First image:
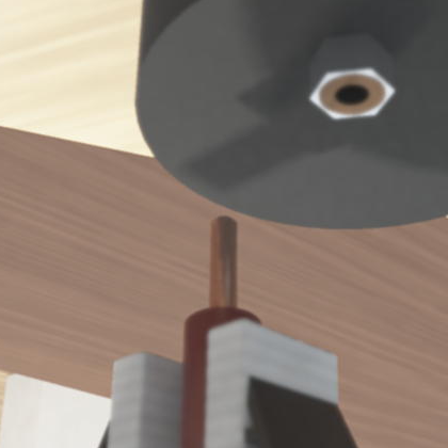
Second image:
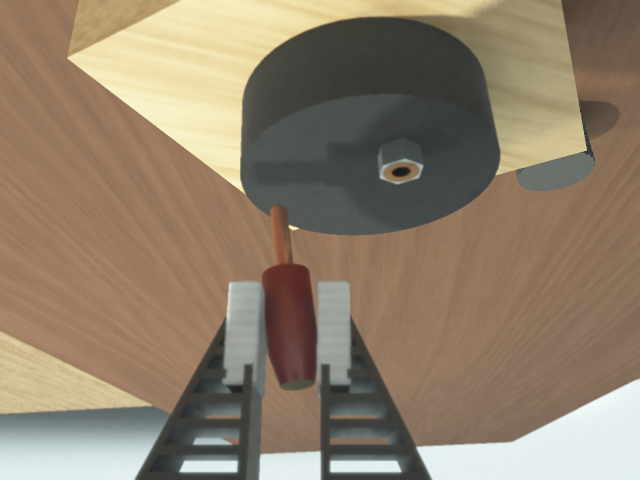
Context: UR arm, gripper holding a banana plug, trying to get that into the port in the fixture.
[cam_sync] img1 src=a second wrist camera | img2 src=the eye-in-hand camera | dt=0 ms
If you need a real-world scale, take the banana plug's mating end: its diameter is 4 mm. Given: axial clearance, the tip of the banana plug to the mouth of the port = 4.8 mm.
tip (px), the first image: (224, 221)
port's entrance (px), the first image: (352, 94)
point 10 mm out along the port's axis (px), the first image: (355, 160)
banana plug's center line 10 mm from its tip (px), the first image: (223, 278)
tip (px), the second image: (278, 207)
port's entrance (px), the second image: (401, 171)
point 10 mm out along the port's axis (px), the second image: (405, 209)
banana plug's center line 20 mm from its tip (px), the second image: (286, 283)
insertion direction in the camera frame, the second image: [-0.04, -0.90, 0.43]
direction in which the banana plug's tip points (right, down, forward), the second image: [-0.13, -0.86, 0.50]
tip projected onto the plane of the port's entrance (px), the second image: (278, 190)
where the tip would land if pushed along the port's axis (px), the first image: (224, 193)
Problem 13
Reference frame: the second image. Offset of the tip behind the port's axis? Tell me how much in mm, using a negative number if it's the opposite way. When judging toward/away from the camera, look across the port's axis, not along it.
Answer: 5.1
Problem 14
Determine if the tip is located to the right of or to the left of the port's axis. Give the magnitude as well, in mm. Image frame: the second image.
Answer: left, 29.3 mm
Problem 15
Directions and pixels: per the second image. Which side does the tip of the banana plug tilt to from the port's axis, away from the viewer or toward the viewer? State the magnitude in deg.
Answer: away, 4 degrees
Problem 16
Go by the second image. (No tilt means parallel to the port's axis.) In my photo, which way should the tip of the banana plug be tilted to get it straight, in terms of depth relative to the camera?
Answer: Toward the camera
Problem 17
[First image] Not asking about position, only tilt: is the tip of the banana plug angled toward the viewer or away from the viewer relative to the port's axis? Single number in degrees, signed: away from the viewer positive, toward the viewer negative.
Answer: 7
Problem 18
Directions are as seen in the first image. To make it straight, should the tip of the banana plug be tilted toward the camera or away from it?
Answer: The tip should be tilted 7° toward the camera.
